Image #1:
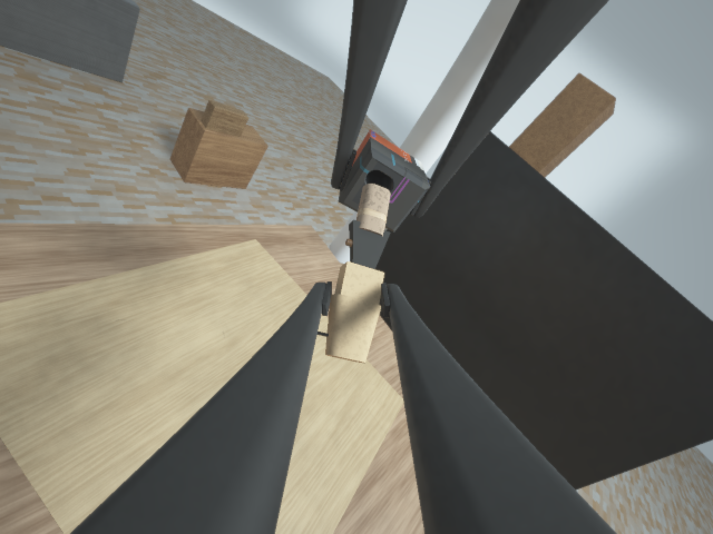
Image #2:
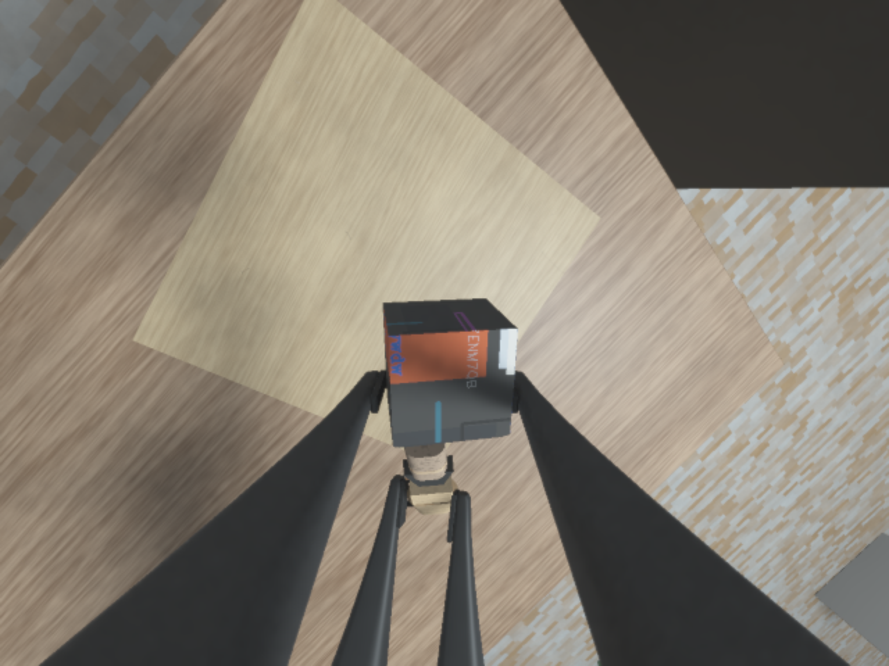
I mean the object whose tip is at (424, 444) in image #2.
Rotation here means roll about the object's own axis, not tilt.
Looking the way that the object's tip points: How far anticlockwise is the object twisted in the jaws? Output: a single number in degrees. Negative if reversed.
-21
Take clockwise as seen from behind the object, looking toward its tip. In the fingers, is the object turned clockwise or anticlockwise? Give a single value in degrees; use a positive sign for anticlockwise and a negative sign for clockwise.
-21
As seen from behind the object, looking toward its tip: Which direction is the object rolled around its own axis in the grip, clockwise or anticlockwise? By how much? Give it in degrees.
Clockwise, 21°
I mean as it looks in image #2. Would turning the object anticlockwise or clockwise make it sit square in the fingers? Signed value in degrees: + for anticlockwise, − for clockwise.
-21
